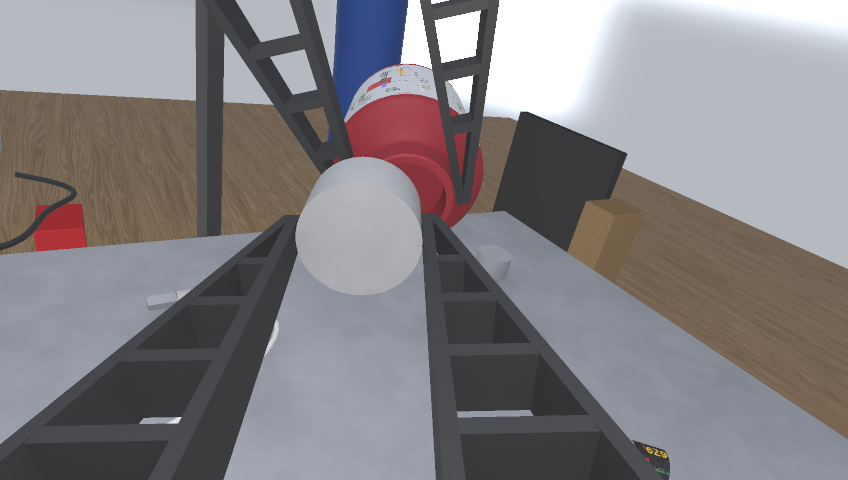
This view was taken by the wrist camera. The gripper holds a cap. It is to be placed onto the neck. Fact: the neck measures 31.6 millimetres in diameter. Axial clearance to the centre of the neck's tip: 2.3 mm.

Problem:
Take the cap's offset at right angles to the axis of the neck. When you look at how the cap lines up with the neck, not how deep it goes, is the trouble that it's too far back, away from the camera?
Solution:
Yes
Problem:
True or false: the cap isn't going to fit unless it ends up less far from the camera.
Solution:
True
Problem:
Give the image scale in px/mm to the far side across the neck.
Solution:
2.8
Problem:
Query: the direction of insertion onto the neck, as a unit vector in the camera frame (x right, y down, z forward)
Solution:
[-0.02, -0.47, 0.88]
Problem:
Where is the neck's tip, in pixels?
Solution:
(407, 200)
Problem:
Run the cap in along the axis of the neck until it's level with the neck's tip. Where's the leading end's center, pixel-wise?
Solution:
(366, 206)
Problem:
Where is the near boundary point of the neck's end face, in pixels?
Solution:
(411, 156)
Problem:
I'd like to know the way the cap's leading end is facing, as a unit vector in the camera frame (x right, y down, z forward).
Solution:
[-0.02, -0.45, 0.89]
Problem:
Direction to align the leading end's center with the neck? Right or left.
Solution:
right
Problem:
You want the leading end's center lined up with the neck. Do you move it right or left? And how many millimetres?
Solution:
right, 13.3 mm
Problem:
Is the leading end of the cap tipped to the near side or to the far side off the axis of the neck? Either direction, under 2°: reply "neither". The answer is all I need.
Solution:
neither
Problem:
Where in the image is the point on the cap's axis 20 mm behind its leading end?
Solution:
(360, 237)
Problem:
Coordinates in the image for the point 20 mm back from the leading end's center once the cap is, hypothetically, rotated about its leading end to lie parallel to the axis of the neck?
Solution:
(360, 238)
